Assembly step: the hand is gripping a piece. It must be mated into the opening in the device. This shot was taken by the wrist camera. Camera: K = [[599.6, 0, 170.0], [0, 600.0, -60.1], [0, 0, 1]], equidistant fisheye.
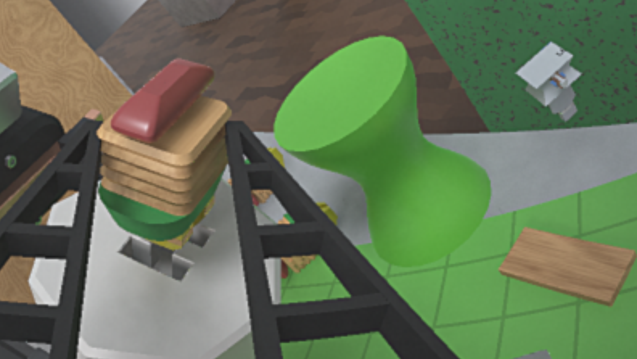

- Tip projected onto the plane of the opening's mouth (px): [166, 241]
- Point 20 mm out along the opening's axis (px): [166, 199]
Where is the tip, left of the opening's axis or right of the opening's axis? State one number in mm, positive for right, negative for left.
0
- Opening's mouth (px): [166, 241]
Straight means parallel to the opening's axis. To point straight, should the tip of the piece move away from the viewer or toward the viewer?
away
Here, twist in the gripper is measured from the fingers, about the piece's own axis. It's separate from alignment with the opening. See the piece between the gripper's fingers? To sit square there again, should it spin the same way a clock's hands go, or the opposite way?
It should spin the opposite way to a clock's hands, by 29°.
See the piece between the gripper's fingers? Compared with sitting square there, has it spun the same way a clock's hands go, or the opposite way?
It has spun the same way as a clock's hands, by 29°.
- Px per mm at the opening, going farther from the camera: 2.8
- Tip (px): [166, 235]
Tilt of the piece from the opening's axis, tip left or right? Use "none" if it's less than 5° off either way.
none
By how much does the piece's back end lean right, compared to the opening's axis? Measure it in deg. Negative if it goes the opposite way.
0
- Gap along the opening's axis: 3 mm
